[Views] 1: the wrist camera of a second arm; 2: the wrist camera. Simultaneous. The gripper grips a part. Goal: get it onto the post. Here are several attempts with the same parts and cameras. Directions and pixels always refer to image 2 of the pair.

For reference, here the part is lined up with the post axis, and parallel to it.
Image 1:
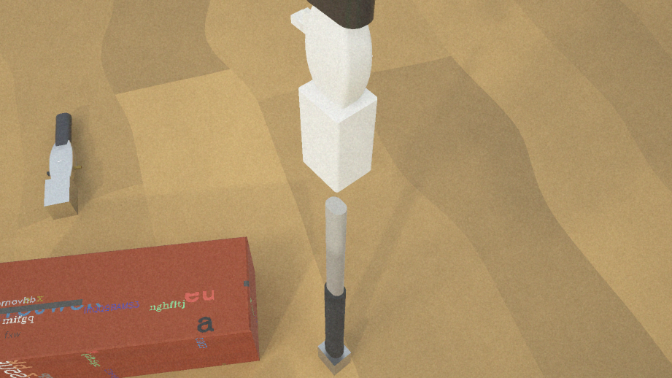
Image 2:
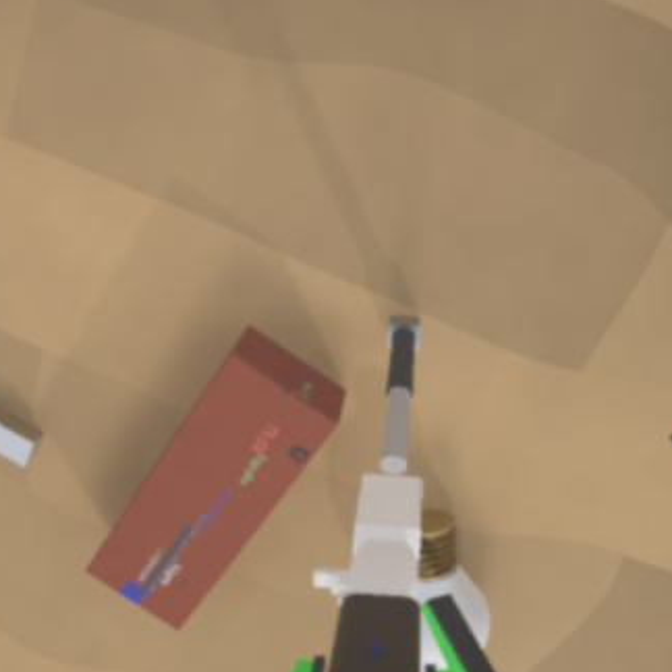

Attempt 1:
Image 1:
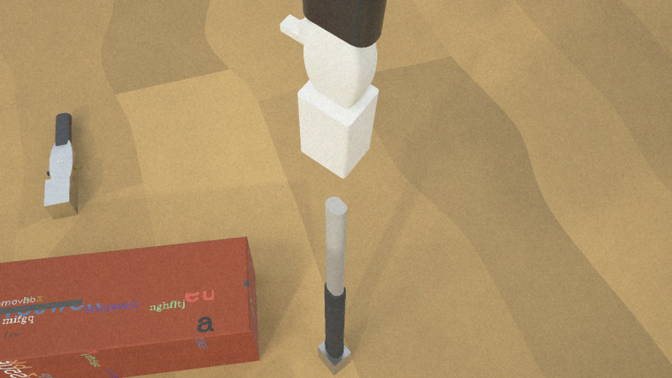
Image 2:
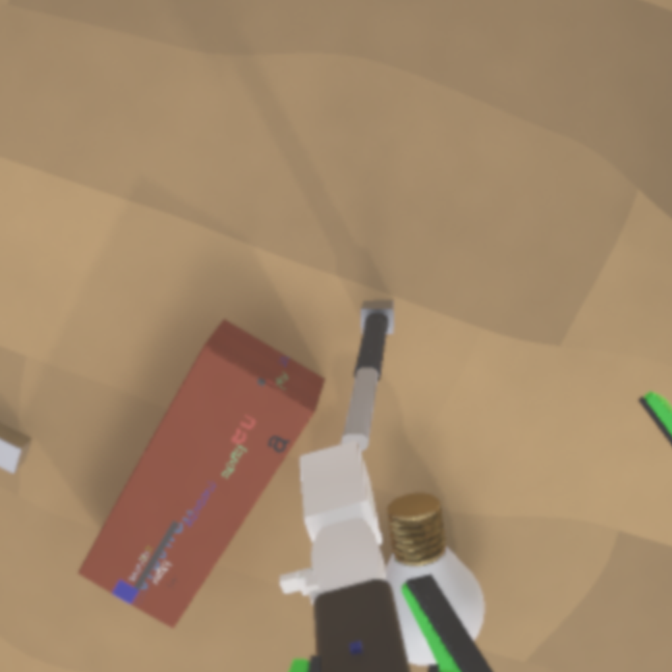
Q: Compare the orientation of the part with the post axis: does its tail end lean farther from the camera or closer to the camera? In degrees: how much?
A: Farther, 5°

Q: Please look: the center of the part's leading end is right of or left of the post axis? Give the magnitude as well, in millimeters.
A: Left, 3 mm

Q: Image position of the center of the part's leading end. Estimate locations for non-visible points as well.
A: [334, 468]

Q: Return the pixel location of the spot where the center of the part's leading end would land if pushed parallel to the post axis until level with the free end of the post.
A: [342, 434]

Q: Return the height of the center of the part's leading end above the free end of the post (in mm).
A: 16 mm

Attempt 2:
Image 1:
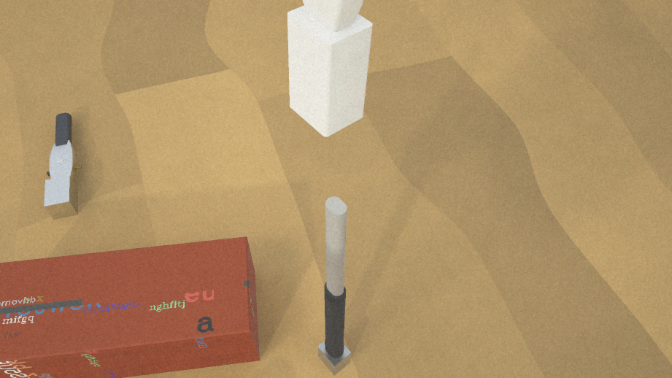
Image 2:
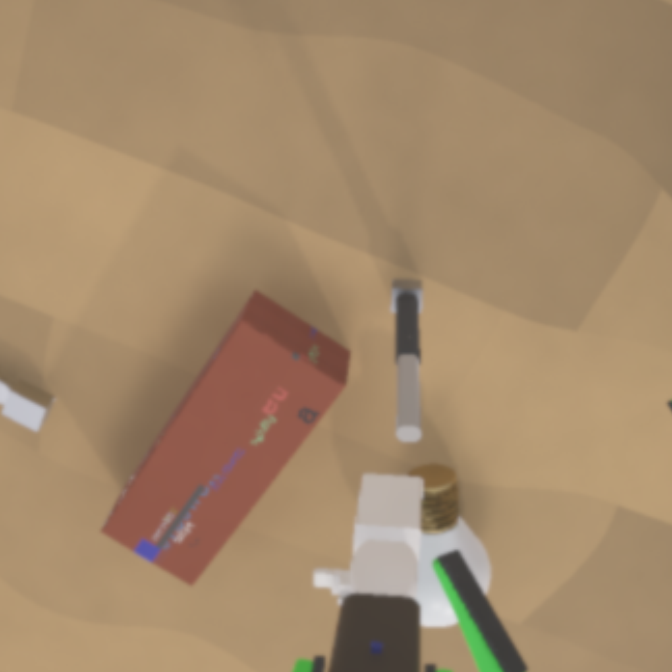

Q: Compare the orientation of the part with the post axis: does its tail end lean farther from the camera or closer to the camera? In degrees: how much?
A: Closer, 4°

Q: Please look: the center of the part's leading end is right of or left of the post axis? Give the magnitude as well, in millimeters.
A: Left, 3 mm

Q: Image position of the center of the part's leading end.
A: [390, 497]

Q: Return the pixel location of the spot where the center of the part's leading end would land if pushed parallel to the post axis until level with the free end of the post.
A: [392, 432]

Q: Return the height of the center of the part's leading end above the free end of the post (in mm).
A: 26 mm

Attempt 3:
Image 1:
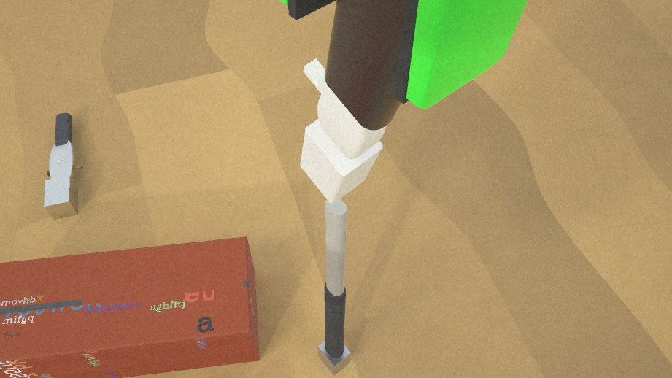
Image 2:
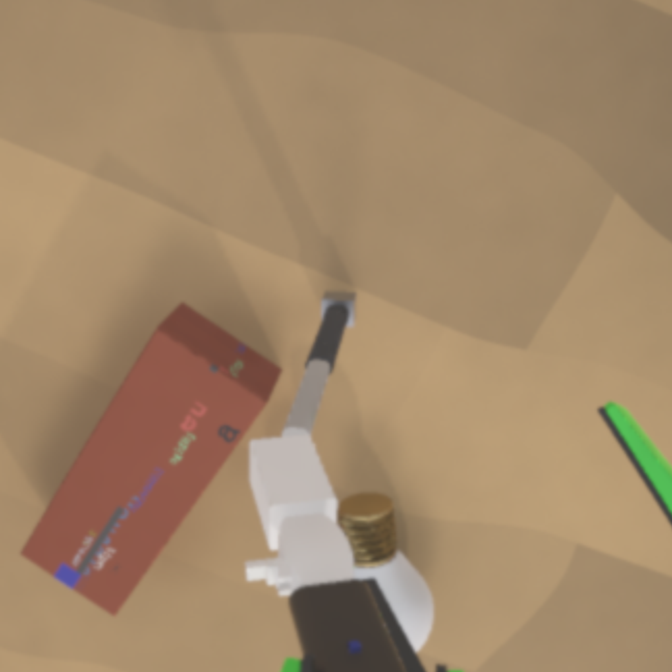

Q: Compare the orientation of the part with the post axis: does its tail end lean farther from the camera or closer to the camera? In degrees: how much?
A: Farther, 3°

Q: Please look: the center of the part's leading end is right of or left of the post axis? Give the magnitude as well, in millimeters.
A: Left, 1 mm

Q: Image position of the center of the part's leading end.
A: [279, 458]

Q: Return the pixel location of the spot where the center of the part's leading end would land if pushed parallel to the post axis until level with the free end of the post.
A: [287, 435]

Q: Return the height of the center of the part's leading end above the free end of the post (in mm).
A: 10 mm

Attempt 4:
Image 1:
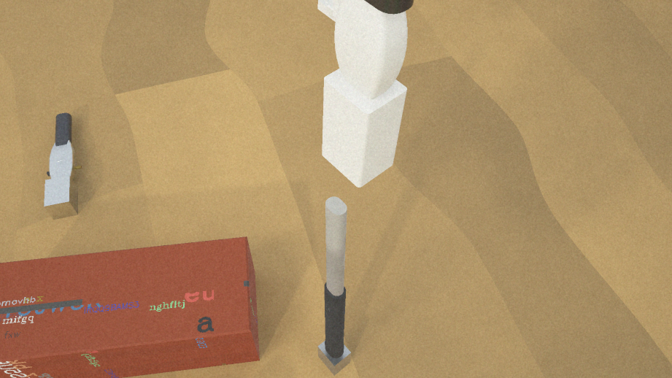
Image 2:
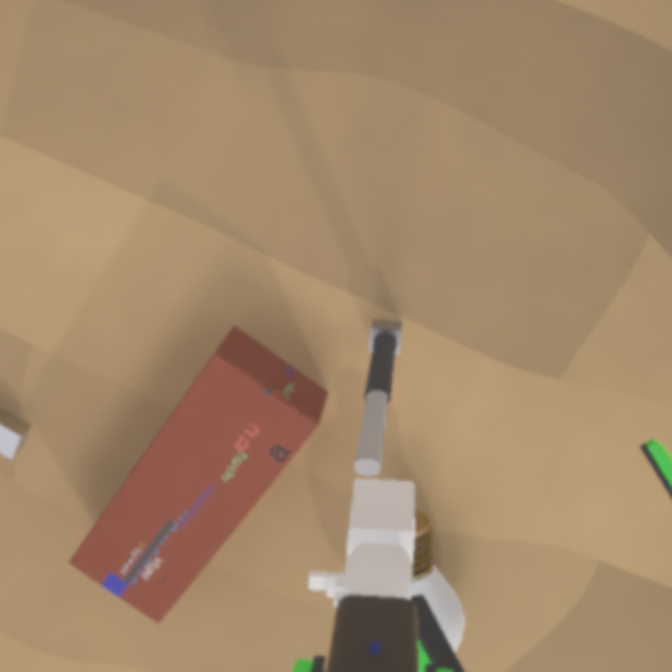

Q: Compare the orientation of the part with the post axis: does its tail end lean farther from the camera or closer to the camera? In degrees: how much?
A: Closer, 1°

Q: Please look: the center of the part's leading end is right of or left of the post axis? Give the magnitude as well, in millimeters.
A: Right, 4 mm

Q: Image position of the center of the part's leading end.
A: [382, 501]

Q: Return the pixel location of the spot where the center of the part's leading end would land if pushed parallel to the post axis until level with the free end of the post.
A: [387, 461]

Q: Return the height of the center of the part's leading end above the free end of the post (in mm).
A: 18 mm
